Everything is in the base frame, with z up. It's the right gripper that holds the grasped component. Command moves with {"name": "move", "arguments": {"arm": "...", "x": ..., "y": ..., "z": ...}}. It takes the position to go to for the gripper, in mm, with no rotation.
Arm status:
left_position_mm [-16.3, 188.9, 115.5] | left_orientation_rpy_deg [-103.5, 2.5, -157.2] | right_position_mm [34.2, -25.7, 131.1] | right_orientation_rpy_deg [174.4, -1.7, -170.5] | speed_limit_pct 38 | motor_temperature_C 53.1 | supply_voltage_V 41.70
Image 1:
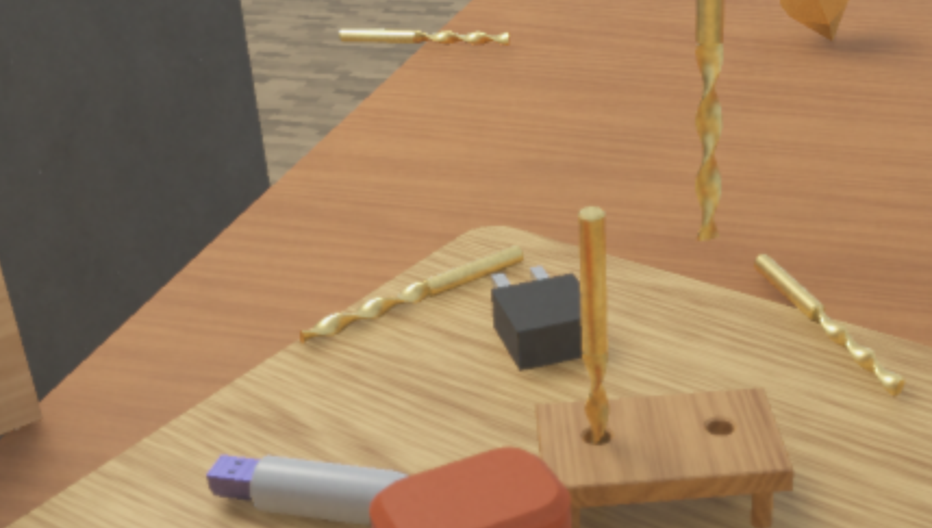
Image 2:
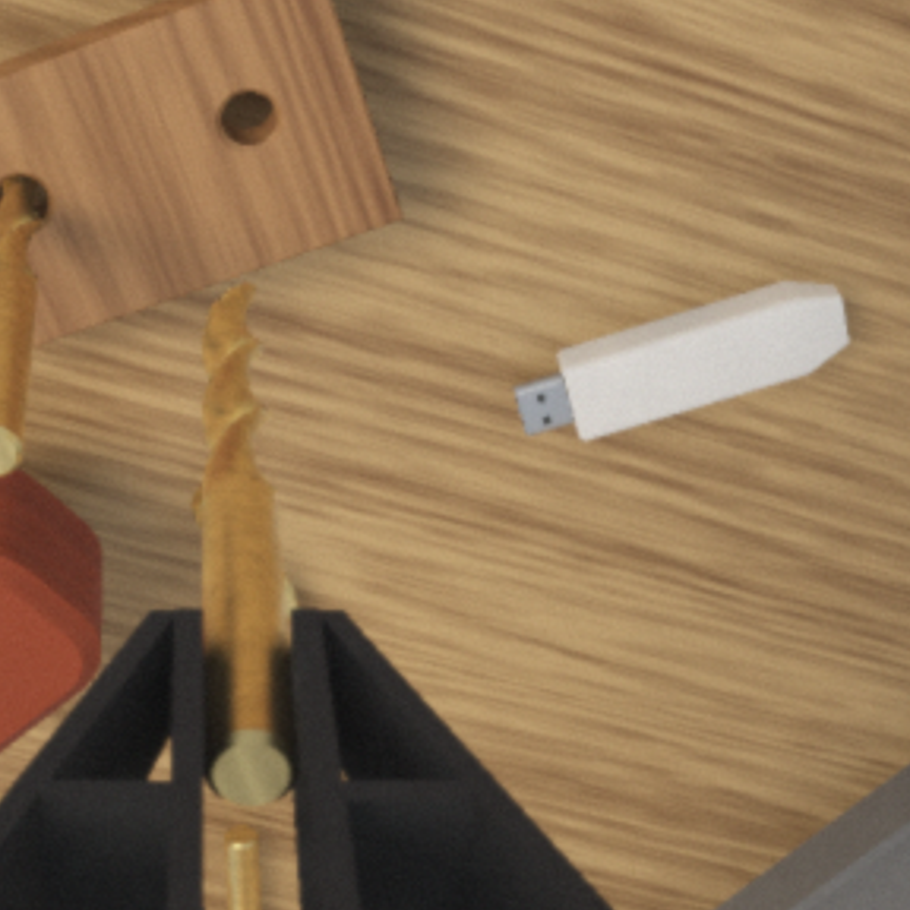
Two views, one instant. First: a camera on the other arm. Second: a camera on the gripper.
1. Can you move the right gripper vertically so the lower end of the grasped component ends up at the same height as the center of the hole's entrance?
{"name": "move", "arguments": {"arm": "right", "x": 34.2, "y": -25.7, "z": 82.5}}
